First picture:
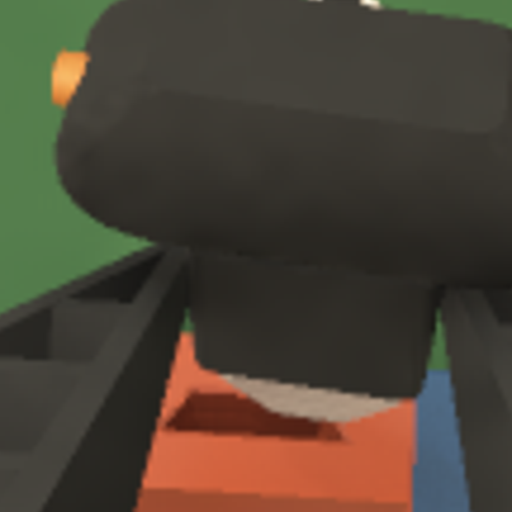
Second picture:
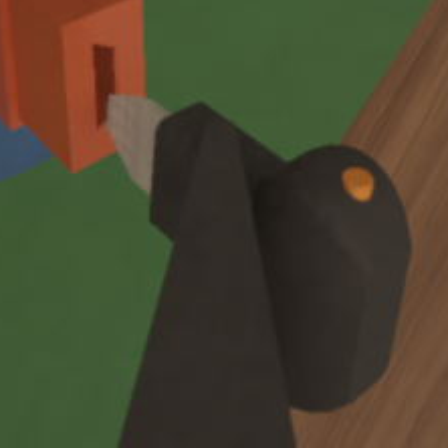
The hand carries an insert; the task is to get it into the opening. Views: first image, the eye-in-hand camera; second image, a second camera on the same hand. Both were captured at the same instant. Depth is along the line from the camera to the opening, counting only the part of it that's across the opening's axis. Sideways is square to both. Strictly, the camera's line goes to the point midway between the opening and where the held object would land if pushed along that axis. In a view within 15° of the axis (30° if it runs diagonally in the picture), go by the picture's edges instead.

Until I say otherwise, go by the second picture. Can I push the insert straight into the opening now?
No. Swing the insert's rear end 2 degrees toward the bottom of the picture, pivoting on its tip. Roll it 6 degrees anticlockwise, as seen from its rear end. Move the insert 2.9 mm toward the top of the picture and 5.2 mm nearer to the camera. Then slide it straight in.
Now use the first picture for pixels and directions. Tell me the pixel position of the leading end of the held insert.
(309, 411)
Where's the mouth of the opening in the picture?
(254, 413)
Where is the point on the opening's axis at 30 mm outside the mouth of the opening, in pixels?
(250, 299)
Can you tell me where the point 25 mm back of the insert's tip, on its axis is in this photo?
(315, 305)
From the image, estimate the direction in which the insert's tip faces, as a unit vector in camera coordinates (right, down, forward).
[-0.01, 0.61, 0.79]
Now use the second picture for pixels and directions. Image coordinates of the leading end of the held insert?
(111, 109)
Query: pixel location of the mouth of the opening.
(106, 84)
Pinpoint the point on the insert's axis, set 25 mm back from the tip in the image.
(198, 179)
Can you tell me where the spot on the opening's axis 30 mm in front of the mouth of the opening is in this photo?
(206, 171)
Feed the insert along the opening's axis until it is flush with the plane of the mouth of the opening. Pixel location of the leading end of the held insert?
(109, 108)
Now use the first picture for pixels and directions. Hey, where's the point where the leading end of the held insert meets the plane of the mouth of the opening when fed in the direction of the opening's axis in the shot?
(309, 412)
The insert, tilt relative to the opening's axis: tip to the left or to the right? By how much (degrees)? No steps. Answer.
0 degrees
